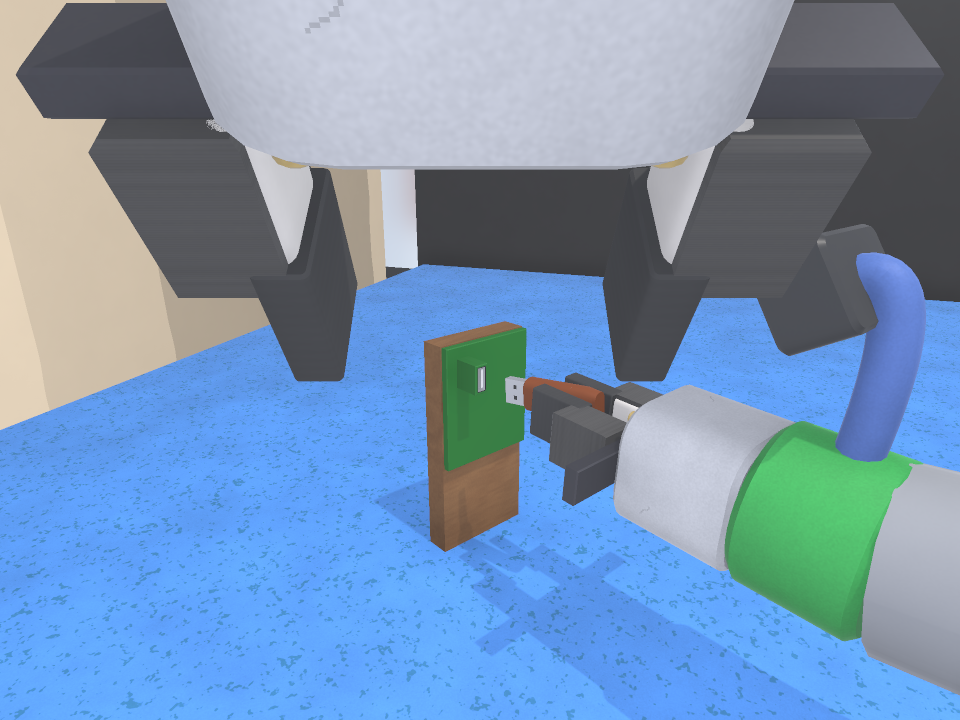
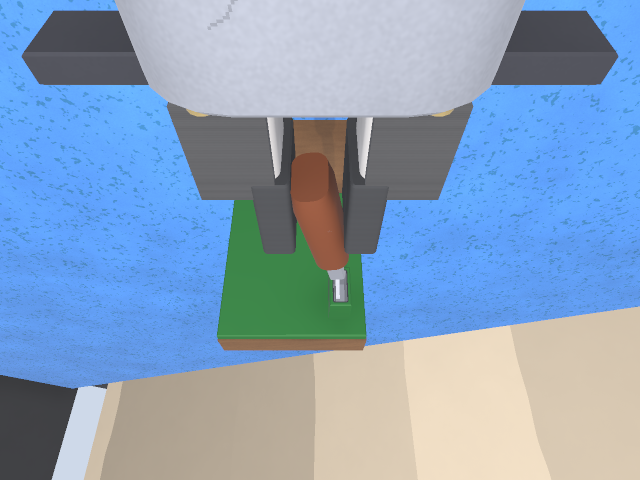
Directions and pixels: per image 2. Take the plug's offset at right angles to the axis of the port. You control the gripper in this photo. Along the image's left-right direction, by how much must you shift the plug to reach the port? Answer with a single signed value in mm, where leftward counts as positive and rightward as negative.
-2.0 mm
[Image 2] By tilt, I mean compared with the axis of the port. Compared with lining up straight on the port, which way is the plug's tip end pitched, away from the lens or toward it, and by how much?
Away from the lens, 6°
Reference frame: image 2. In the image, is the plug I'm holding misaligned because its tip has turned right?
Yes
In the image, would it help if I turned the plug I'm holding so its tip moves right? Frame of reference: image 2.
No
